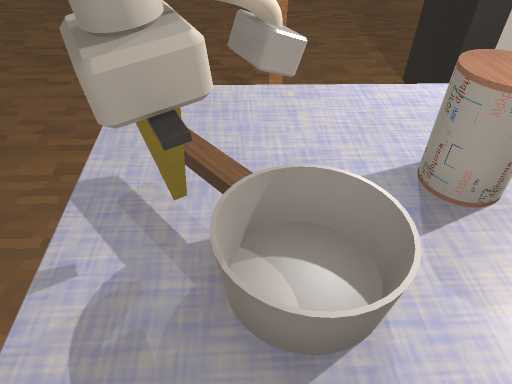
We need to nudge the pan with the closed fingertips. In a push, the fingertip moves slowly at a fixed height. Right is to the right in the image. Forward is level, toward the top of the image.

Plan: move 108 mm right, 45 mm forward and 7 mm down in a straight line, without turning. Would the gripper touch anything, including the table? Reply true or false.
true
